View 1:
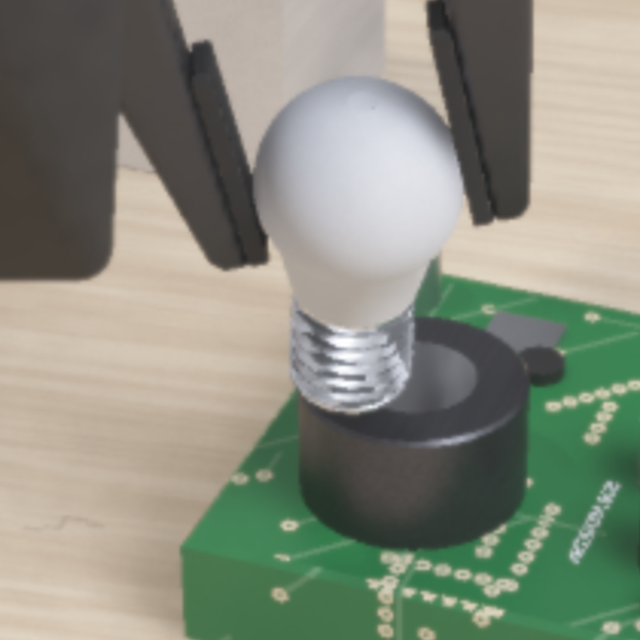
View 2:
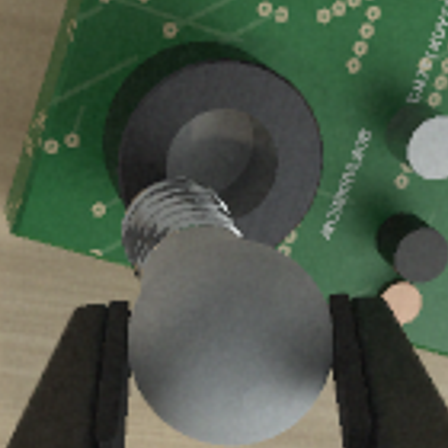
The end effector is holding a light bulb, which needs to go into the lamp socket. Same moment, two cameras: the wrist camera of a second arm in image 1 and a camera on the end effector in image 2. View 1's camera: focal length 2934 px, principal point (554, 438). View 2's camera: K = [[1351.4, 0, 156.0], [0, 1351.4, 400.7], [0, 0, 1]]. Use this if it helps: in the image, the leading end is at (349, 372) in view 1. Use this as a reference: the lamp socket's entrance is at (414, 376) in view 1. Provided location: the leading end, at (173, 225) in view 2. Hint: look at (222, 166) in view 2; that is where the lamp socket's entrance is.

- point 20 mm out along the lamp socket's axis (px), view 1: (415, 203)
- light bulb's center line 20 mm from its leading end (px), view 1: (357, 219)
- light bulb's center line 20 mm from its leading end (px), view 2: (218, 318)
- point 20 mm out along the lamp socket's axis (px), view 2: (265, 213)
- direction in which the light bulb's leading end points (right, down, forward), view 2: [-0.21, -0.55, 0.81]
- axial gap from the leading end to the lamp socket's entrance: 4.0 mm
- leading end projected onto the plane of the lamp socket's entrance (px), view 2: (167, 216)
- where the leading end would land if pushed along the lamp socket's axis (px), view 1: (349, 406)
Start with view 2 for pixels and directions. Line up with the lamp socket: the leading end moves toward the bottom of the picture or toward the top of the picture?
up
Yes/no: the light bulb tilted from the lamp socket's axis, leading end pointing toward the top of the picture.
yes
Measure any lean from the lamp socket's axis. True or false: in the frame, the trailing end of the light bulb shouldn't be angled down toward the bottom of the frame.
True
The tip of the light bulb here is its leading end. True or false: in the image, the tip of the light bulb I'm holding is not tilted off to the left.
False
